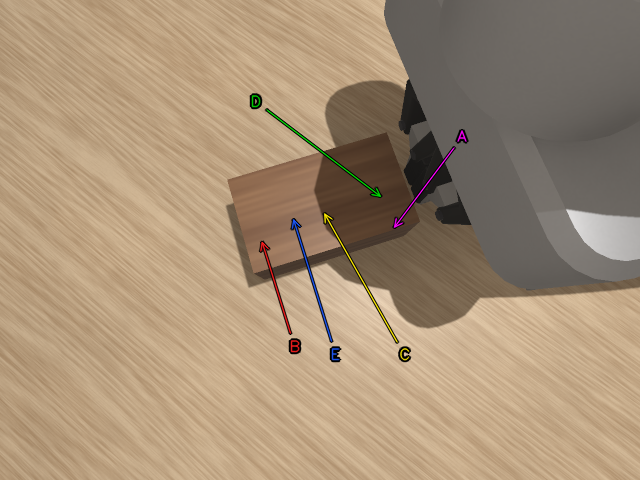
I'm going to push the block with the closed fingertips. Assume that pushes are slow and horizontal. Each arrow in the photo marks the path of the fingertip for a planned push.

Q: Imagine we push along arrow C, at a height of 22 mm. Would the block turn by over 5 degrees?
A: No.
